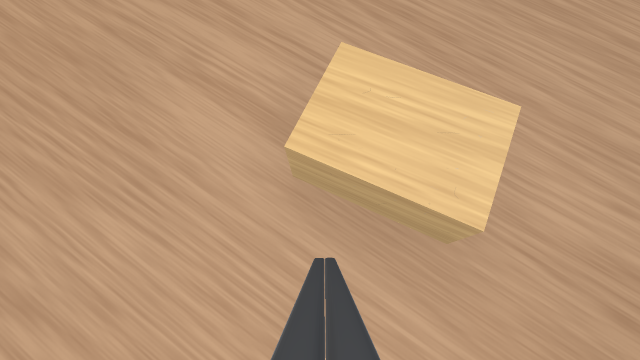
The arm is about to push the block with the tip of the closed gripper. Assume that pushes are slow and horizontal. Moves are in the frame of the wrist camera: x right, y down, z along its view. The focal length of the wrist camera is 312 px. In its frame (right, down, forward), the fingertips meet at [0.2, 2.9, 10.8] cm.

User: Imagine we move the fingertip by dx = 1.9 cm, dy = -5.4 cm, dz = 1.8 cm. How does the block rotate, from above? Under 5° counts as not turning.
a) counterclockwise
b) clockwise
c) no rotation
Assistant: b

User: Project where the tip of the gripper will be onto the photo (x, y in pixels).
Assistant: [370, 119]

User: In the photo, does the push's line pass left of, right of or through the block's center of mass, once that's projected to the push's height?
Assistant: Left of it
